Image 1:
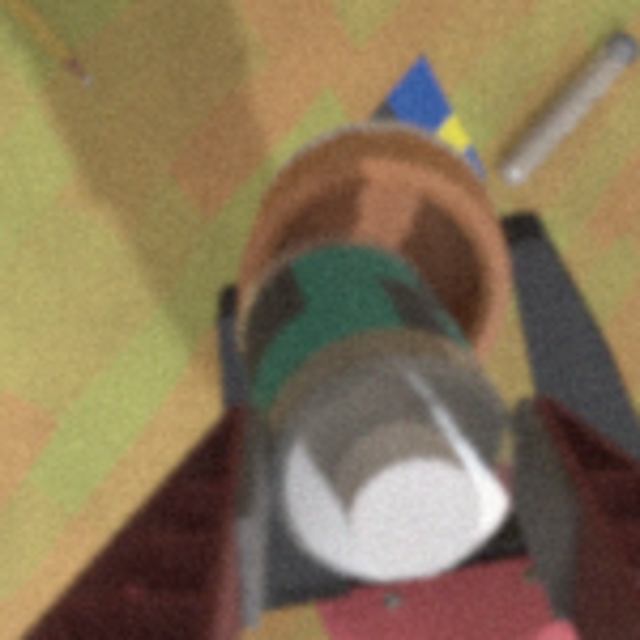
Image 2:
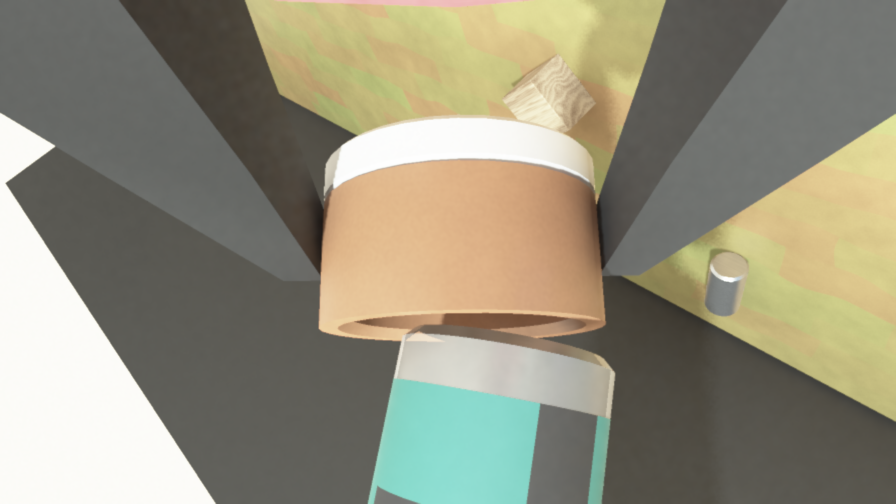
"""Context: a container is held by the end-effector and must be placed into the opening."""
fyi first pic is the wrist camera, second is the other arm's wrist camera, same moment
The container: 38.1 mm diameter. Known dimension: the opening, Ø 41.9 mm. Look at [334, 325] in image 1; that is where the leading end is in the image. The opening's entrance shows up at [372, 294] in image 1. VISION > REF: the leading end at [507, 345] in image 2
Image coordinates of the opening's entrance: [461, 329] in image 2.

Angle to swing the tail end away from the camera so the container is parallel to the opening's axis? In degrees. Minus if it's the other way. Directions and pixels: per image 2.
2
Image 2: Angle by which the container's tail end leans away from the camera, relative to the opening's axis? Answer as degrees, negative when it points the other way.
-2
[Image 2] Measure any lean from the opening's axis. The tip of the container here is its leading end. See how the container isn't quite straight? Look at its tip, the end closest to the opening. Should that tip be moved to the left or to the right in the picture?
Left
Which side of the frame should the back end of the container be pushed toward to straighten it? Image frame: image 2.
Right
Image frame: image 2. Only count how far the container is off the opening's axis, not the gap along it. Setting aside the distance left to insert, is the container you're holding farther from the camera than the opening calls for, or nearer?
Nearer
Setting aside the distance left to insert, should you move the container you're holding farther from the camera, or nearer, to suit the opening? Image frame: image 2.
Farther
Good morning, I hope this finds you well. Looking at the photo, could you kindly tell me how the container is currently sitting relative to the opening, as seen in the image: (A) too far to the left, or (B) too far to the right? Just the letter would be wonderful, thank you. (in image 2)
B
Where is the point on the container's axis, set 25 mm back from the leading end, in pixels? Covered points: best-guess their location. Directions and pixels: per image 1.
[356, 376]
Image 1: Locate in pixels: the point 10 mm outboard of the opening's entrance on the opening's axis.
[372, 314]
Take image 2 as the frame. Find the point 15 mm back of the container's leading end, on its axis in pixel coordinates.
[494, 430]
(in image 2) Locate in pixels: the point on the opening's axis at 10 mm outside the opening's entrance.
[462, 383]
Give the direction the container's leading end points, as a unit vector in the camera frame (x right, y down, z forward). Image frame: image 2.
[0.18, -0.95, 0.25]
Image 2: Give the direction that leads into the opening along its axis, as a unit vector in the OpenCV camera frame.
[-0.01, -0.97, 0.24]
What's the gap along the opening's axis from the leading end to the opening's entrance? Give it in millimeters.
3.4 mm
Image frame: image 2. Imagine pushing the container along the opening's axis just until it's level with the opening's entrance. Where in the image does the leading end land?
[507, 326]
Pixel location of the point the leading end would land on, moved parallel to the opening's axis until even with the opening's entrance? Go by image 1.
[335, 318]
